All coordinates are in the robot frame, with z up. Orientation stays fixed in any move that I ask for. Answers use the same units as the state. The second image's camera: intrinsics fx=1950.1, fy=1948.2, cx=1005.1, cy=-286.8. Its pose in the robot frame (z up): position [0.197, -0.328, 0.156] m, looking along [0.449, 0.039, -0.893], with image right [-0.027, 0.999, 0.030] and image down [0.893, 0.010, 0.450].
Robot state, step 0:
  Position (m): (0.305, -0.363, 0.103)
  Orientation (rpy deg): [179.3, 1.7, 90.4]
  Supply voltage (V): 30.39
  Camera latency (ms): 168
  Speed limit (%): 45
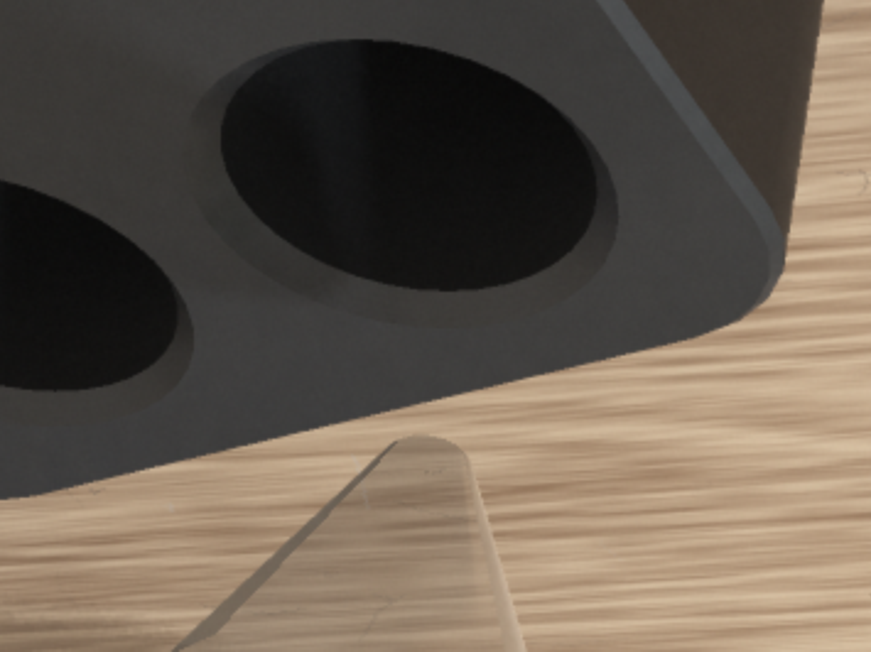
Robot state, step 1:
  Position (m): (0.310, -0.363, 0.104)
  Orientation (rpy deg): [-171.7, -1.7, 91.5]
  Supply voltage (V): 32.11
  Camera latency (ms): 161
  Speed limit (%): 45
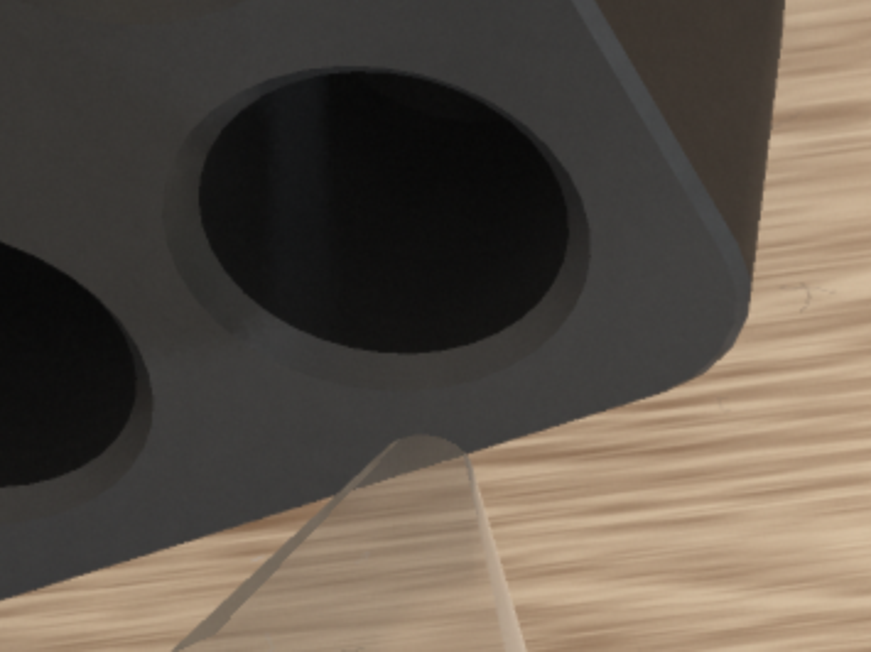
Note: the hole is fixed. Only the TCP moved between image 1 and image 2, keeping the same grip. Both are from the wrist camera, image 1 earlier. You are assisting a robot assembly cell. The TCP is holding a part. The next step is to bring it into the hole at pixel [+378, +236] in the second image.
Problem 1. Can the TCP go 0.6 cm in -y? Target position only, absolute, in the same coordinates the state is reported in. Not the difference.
(0.310, -0.369, 0.104)

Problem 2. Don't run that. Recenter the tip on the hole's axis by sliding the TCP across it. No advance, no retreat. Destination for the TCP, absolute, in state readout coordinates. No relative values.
(0.300, -0.369, 0.104)
